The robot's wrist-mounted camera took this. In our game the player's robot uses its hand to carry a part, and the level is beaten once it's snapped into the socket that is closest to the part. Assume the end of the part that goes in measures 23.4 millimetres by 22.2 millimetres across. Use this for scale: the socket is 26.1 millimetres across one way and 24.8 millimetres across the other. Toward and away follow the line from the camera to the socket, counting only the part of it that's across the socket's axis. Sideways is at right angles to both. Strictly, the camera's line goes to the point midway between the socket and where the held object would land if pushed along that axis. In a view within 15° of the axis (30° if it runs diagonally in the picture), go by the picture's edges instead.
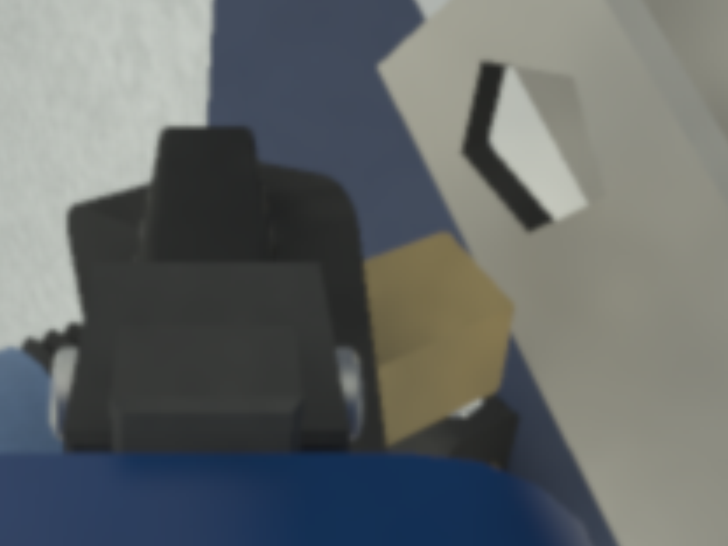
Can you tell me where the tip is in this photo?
(457, 309)

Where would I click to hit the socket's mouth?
(526, 144)

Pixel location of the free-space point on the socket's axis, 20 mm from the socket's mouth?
(419, 182)

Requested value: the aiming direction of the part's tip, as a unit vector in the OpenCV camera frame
[0.85, -0.21, 0.49]

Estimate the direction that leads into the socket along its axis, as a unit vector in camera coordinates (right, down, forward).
[0.86, -0.24, 0.46]

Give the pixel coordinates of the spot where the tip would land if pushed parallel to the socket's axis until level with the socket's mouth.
(509, 286)

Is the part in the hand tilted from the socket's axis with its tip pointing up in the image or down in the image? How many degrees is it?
Down, 1°

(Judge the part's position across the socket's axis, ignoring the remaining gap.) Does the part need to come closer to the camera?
Yes.

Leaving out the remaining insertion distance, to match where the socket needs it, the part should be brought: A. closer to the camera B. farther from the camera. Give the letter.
A

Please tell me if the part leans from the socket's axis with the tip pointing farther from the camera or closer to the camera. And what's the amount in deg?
Farther, 2°

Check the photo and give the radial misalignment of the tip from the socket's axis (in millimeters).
23.9 mm

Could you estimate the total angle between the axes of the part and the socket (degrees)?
2°
